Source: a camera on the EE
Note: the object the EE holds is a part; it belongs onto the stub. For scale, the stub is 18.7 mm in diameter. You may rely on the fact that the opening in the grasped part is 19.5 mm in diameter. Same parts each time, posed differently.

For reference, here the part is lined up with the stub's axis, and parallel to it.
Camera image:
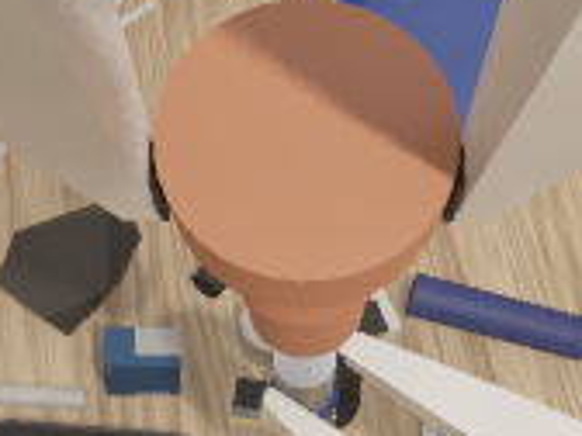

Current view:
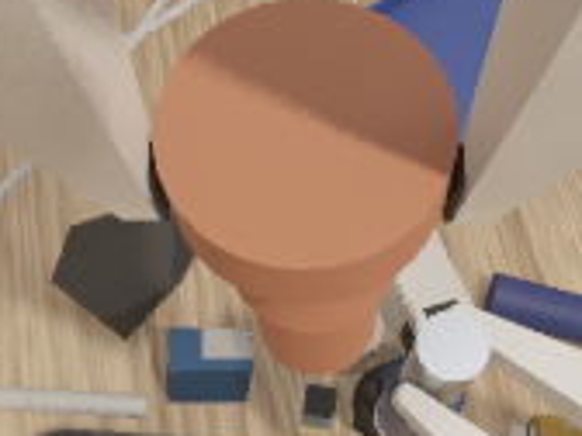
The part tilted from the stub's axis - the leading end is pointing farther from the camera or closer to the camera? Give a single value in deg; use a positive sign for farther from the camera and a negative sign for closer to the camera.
-1.6
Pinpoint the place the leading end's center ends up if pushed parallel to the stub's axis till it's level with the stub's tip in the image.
x=315, y=344
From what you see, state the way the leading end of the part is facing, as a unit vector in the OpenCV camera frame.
[0.03, 0.30, 0.95]

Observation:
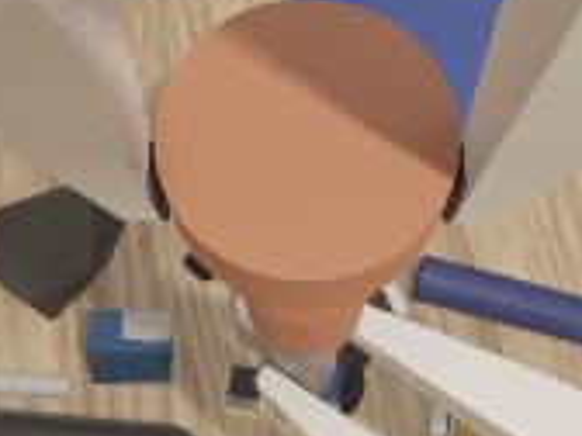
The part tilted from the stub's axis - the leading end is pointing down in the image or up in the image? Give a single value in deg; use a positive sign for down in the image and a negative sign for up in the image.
0.0
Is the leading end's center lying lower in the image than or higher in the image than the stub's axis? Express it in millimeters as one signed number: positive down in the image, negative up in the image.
0.0
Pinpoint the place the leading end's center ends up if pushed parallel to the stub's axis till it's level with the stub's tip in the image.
x=304, y=329
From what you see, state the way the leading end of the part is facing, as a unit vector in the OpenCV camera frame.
[-0.01, 0.24, 0.97]

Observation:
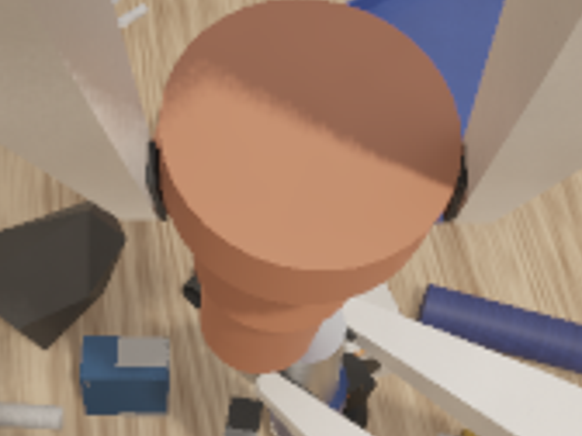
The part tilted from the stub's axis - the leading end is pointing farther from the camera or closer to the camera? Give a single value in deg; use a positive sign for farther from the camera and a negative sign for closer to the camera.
0.8
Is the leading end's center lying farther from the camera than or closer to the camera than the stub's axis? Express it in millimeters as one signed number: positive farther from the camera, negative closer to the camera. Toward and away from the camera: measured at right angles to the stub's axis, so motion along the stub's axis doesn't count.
-1.2
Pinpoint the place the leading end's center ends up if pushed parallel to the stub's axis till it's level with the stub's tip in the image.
x=260, y=333
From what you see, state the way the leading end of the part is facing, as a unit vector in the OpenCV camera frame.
[-0.14, 0.30, 0.94]

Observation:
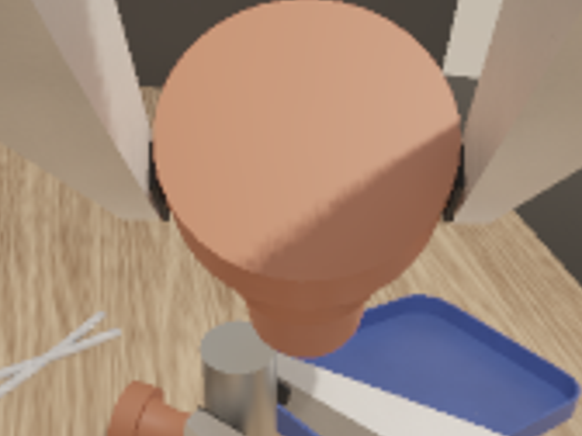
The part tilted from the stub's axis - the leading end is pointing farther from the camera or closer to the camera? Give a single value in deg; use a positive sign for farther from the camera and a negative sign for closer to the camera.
32.7
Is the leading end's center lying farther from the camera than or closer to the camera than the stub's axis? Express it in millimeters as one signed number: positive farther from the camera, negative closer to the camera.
-0.5
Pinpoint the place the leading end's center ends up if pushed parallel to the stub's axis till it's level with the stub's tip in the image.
x=303, y=348
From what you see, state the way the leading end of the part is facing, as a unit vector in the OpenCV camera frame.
[-0.01, 0.24, 0.97]

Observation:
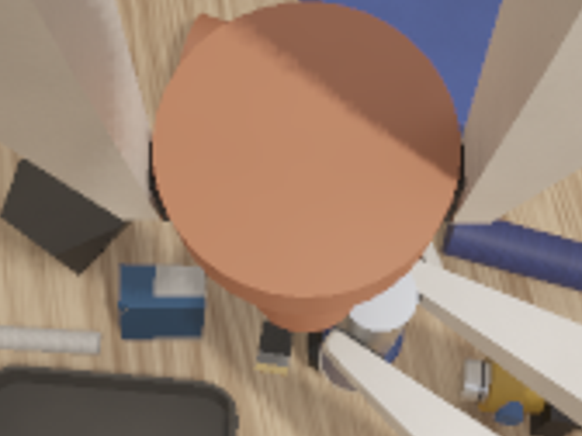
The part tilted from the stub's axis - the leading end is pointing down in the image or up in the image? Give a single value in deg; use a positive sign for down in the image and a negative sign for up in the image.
-2.0
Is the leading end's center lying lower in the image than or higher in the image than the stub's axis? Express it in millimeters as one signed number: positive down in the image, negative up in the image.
-0.6
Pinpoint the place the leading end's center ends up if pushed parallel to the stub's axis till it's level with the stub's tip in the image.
x=304, y=292
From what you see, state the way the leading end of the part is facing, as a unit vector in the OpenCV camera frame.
[0.00, 0.15, 0.99]

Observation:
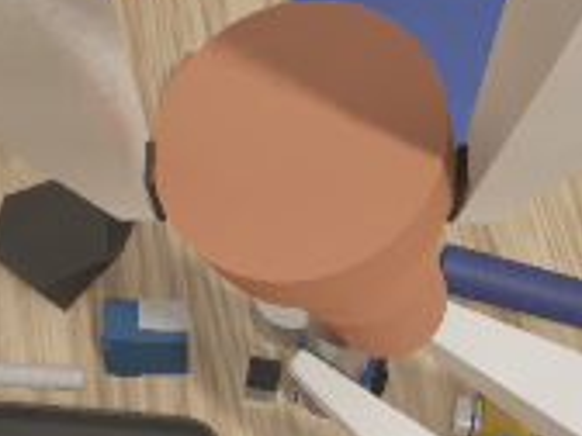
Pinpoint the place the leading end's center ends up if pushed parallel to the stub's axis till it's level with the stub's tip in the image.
x=383, y=316
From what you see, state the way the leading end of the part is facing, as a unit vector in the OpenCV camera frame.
[0.23, 0.24, 0.94]

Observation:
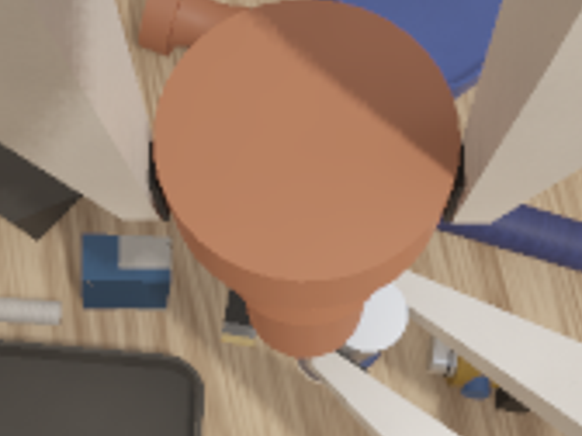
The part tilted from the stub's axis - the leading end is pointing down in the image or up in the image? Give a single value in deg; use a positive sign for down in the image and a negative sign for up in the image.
8.0
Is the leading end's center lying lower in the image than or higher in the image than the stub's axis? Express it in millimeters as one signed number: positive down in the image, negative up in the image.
-1.4
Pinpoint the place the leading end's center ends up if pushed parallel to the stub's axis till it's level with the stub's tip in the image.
x=302, y=306
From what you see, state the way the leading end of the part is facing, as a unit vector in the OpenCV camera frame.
[-0.01, 0.24, 0.97]
